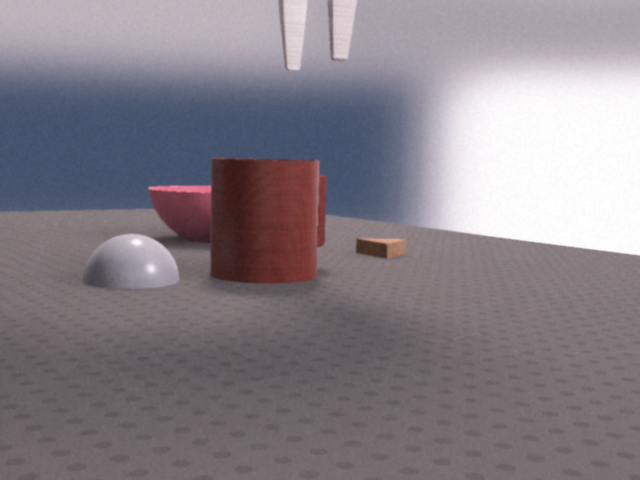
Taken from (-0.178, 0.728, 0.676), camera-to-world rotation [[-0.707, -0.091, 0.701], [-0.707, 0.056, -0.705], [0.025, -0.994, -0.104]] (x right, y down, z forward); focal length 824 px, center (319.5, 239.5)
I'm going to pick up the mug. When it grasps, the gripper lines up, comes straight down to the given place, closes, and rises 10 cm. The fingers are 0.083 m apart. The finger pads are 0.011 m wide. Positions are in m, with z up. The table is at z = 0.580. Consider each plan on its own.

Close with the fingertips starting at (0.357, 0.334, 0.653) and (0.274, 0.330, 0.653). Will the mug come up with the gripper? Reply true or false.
false

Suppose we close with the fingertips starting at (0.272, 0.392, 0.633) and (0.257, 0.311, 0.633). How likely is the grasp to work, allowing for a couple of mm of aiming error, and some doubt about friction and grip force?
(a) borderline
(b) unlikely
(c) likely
b

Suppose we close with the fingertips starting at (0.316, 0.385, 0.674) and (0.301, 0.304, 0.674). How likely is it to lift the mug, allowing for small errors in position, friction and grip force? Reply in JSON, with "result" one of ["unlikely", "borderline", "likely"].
{"result": "unlikely"}

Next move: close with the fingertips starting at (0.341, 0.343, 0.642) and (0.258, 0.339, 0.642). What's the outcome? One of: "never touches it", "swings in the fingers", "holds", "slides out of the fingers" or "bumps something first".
slides out of the fingers

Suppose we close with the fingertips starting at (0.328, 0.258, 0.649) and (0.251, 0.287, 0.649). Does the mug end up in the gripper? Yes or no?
Yes

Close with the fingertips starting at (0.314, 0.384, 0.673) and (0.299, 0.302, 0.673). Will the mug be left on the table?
Yes

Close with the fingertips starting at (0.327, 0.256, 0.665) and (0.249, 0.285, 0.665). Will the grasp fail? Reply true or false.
true
